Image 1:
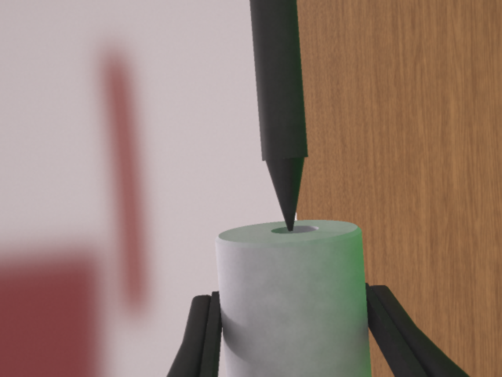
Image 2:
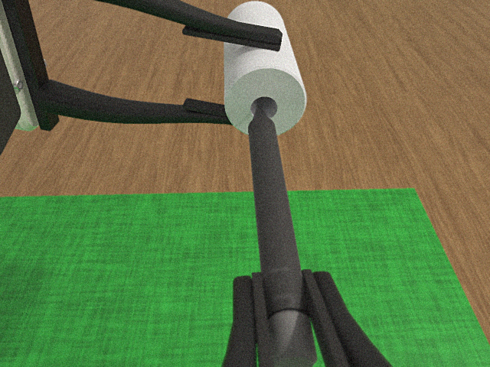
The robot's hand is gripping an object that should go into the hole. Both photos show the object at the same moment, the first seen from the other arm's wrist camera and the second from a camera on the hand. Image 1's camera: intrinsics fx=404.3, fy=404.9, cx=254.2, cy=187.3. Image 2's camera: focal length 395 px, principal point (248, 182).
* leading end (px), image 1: (290, 230)
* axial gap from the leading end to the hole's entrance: 0.2 mm
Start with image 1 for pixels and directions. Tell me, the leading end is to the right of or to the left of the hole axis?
left
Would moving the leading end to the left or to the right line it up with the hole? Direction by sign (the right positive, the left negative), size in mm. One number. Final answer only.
0.9
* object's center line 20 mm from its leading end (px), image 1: (283, 139)
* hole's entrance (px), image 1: (294, 229)
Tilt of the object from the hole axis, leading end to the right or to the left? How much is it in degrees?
0.0 deg
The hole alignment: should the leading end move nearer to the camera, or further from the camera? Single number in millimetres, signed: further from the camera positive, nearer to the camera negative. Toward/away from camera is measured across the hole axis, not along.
2.5
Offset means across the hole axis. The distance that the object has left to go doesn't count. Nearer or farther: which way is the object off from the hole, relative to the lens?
Nearer
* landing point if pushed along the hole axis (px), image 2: (258, 105)
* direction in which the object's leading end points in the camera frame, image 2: [-0.05, -0.67, 0.74]
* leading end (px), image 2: (258, 105)
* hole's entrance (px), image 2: (263, 108)
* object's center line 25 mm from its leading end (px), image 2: (263, 143)
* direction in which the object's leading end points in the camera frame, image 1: [0.08, 1.00, 0.04]
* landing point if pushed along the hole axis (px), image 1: (290, 231)
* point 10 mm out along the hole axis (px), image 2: (266, 122)
